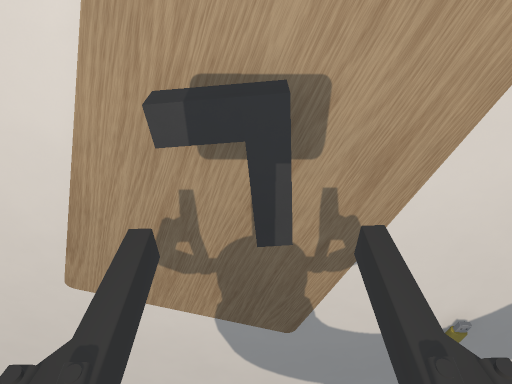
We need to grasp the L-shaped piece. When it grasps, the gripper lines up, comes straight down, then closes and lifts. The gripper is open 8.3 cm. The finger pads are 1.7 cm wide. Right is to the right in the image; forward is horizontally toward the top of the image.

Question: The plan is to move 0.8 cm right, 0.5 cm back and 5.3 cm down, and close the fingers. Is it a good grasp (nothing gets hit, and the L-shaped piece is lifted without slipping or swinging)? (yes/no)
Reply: no
